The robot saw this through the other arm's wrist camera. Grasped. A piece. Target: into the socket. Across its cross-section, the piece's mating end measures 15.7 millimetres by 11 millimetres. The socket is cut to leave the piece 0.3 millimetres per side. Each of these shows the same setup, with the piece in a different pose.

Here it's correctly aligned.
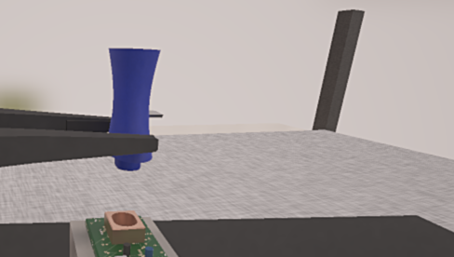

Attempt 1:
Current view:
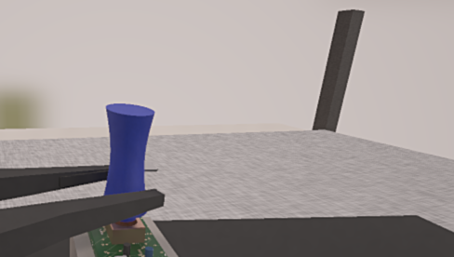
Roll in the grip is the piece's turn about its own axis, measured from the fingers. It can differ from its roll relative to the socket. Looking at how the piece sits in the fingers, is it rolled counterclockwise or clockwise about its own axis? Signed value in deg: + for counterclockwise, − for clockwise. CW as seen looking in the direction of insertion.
-18

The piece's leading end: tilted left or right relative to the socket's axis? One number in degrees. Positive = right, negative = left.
0

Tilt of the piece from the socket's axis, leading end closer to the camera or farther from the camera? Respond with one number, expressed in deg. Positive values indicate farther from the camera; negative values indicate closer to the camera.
0

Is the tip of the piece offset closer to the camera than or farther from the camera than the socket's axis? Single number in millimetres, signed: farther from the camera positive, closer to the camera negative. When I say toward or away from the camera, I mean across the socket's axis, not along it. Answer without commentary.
0

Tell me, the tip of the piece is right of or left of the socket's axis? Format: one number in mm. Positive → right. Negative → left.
0

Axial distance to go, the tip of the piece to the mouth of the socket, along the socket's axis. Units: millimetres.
2 mm

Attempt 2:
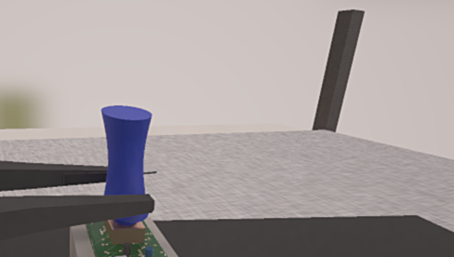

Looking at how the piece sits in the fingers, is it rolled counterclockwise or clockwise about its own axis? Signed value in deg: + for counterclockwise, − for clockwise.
0

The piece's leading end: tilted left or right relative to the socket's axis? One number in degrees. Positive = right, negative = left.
2

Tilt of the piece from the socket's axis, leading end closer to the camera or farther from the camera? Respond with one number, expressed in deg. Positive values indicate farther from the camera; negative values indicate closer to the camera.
2

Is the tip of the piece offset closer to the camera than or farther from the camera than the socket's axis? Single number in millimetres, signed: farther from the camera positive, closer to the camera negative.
-2

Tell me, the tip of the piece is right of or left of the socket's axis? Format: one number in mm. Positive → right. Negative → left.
0

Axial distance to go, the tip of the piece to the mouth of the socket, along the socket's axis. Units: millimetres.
1 mm

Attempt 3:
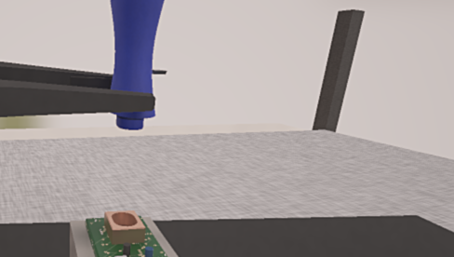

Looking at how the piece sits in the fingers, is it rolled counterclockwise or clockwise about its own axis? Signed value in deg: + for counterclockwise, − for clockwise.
7

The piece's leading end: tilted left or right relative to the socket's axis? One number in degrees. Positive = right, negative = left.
0

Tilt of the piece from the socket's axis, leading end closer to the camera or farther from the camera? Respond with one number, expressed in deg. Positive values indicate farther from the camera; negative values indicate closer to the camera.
0

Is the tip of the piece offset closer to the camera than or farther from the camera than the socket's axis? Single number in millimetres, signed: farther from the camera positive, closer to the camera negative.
0

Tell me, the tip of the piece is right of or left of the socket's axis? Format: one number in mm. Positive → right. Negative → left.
0

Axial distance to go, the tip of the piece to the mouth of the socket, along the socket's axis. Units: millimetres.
45 mm

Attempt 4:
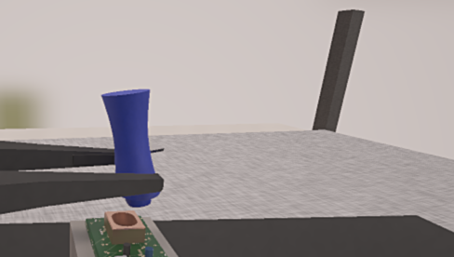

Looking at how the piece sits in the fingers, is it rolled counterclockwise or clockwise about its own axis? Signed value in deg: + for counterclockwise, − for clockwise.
0

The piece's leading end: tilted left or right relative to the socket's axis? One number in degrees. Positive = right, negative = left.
10

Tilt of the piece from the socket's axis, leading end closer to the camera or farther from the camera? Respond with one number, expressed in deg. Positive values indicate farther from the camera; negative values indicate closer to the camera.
-2

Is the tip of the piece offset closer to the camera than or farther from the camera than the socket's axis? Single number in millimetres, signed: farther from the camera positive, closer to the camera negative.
-1

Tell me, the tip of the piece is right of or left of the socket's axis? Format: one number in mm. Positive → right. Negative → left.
6

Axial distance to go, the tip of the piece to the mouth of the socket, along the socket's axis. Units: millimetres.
10 mm

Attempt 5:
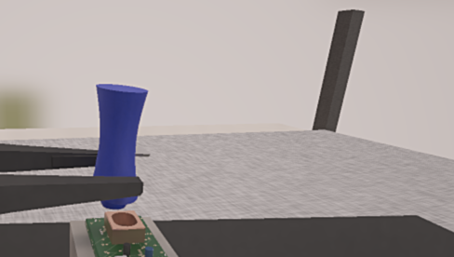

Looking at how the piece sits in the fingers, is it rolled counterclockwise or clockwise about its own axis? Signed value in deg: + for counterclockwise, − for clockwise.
0

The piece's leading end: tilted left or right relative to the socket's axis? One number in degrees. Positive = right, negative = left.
-2

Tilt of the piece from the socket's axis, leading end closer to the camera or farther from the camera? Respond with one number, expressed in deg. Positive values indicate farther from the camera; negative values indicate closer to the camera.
0

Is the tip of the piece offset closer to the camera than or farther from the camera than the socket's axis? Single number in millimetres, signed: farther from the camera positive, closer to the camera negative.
-9

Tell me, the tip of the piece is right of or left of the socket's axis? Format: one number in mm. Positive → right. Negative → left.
-6

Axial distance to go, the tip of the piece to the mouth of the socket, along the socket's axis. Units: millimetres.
11 mm

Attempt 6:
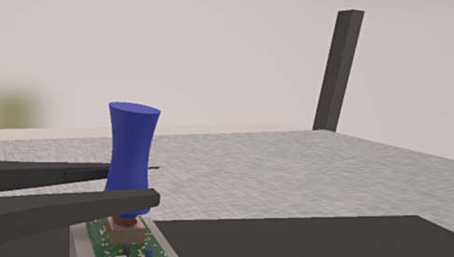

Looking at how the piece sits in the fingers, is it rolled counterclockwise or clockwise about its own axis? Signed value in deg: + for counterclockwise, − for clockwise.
0

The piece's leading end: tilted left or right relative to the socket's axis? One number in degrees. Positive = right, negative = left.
-1

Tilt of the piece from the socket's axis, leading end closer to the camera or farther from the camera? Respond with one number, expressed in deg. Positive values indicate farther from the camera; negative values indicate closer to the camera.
0

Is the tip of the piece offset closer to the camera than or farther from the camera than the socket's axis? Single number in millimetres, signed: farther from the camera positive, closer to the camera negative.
2

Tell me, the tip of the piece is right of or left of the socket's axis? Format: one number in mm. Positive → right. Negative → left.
0

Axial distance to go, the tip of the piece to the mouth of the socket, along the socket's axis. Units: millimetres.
3 mm

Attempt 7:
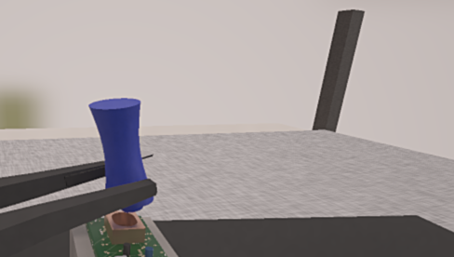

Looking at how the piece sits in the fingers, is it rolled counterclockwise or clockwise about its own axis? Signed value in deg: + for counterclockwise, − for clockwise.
5

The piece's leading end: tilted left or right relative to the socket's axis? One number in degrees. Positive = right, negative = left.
12

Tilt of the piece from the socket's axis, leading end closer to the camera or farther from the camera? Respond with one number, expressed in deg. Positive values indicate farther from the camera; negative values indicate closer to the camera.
2

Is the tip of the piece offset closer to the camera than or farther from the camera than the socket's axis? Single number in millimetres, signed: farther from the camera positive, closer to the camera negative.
4

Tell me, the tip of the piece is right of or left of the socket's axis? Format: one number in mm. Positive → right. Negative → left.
3

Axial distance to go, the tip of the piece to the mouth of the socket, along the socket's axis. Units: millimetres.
5 mm
